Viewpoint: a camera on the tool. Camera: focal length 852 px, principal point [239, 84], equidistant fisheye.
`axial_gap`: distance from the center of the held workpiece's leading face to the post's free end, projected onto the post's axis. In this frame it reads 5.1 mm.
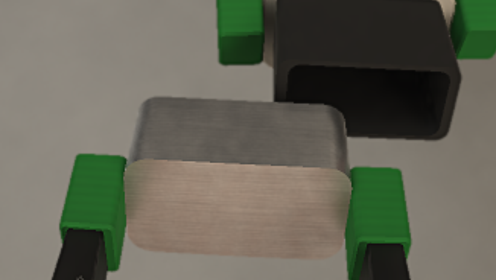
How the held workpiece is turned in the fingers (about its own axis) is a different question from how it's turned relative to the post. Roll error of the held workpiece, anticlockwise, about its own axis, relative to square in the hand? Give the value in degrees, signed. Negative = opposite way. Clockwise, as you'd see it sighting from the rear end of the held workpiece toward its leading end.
0
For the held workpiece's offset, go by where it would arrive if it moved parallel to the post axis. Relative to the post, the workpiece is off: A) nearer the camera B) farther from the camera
B
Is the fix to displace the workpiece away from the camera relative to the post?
No
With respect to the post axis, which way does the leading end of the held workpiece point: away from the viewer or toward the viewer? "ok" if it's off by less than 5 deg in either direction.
ok
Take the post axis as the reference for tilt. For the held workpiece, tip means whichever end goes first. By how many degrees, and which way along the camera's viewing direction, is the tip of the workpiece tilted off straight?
3° away from the camera
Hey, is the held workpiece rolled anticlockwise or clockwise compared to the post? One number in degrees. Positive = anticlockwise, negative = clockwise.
0
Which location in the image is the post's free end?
[366, 101]
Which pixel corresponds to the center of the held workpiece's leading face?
[239, 146]
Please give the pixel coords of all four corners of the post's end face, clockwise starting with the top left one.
[277, 58], [464, 68], [446, 141], [271, 133]
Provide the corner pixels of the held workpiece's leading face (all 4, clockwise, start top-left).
[136, 94], [347, 104], [335, 193], [140, 184]
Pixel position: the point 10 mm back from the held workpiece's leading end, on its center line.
[237, 182]
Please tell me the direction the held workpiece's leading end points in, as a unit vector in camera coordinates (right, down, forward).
[0.03, -0.56, 0.83]
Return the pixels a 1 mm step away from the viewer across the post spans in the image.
4.3
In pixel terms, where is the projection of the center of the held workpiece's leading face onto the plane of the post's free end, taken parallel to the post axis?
[240, 128]
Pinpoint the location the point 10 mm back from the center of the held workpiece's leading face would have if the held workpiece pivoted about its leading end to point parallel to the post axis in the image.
[238, 185]
